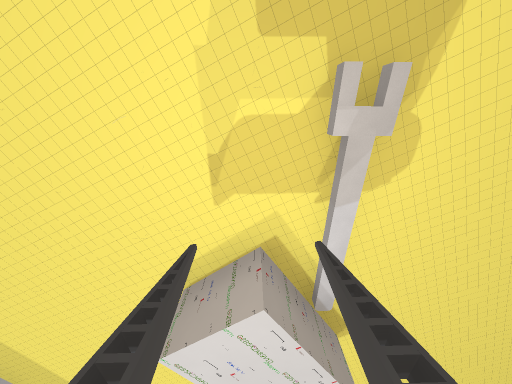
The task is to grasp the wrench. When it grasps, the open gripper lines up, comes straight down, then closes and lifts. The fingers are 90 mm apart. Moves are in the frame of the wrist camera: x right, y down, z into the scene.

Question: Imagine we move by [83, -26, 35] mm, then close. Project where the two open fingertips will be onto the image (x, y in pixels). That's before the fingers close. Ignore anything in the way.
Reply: [296, 207] and [390, 205]

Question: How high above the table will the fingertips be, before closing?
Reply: 7 mm

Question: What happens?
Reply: It's held firmly, and lifts cleanly.

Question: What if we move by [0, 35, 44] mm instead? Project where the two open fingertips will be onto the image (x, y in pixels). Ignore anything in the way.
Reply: [210, 268] and [301, 266]

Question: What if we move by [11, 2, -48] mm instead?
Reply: [188, 276] and [365, 272]
